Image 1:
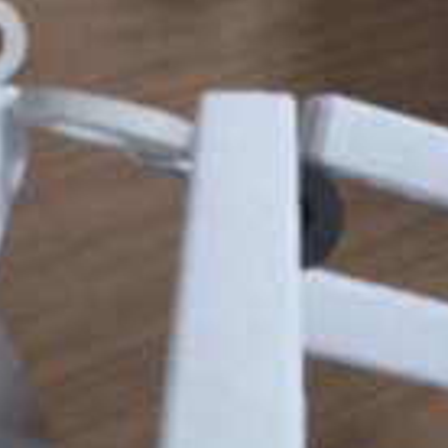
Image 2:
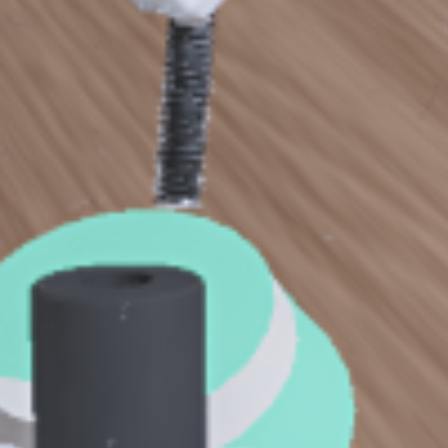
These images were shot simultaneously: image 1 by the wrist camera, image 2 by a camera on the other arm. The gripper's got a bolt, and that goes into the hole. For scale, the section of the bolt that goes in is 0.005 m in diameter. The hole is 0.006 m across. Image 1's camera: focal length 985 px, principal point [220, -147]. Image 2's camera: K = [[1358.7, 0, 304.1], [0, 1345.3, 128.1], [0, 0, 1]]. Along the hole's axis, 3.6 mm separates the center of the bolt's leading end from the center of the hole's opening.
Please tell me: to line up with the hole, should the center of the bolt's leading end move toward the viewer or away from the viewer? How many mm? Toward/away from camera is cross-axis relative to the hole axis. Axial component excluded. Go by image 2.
Toward, 15.5 mm
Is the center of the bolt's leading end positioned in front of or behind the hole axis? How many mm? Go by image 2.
Behind, 15.5 mm
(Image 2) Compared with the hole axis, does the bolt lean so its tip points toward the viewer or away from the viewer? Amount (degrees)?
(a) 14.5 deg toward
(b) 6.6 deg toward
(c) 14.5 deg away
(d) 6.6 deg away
a
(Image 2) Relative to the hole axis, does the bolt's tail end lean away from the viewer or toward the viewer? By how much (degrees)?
Away, 14.5 deg
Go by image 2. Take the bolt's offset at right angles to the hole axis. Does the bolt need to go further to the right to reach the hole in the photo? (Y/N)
N
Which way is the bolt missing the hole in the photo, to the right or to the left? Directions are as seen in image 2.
It's missing it to the right.
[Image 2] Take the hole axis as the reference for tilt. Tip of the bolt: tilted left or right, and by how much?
Left by 5.9°
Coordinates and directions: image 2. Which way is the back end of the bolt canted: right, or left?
It's canted right.
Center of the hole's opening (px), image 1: [291, 215]
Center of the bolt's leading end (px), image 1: [181, 160]
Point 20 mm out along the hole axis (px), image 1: [295, 221]
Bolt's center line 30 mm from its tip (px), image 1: [96, 119]
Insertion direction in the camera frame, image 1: [0.04, 0.31, 0.95]
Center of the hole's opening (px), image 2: [117, 279]
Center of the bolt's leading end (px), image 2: [177, 206]
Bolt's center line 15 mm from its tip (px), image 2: [189, 53]
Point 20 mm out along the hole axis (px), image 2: [112, 42]
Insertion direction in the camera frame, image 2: [0.01, 0.99, 0.11]
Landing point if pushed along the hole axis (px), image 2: [177, 243]
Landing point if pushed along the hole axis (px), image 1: [183, 161]
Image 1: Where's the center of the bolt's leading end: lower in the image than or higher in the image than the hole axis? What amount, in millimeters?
Higher, 7.1 mm
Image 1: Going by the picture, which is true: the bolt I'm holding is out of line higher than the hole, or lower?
higher
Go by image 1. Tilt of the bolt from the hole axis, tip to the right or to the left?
Right
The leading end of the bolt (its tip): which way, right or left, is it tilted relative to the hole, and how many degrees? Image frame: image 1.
Right, 13.7°
